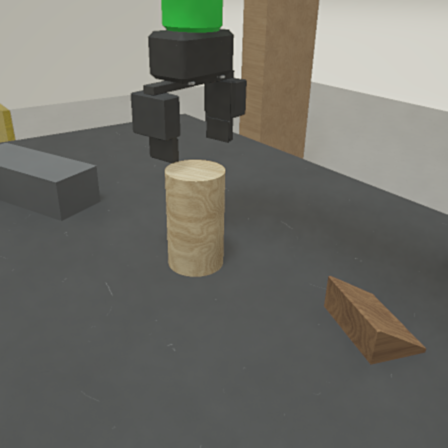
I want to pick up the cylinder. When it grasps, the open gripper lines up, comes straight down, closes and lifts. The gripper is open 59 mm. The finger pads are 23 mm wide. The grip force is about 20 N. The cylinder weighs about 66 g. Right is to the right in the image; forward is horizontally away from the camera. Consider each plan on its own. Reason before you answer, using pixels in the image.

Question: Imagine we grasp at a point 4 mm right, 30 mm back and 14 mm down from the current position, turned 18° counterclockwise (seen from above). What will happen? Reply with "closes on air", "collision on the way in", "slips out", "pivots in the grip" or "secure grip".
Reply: Open fingertips: (180, 196) and (210, 167)
Their height above the table: 68 mm
Way in: clear.
The fingers overlap it by 9 mm from their tips.
Width at the pads: 42 mm
Once gripped, the pads press on it head-on.
Weight: about 66 g
Center of mass: (195, 218), 1 mm horizontally from the middle of where it's gripped
The pads can hold that.
Answer: secure grip

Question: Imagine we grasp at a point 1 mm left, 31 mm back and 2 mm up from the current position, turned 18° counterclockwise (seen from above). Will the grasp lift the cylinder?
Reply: Open fingertips: (173, 173) and (204, 147)
Their height above the table: 85 mm
Way in: clear.
Between the pads: nothing. They close 8 mm short of it.
Answer: No

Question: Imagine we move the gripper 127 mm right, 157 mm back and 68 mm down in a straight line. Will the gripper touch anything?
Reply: Path of the gripper's tip: (193, 149) to (413, 366)
Height above the table: 82 mm to 15 mm
After 18 mm, a finger hits the cylinder at (191, 177).
Answer: Yes.
